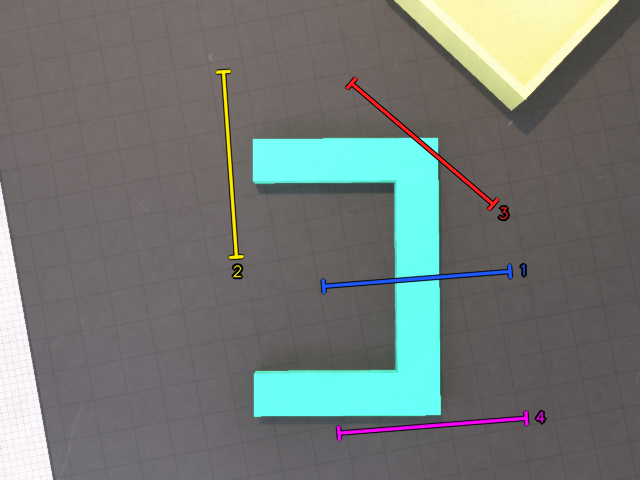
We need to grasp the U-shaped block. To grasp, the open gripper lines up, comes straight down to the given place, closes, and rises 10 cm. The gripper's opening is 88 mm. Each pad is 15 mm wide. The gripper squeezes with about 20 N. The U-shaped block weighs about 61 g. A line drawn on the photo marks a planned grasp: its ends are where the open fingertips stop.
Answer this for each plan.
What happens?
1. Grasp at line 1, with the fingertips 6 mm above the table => It's held firmly, and lifts cleanly.
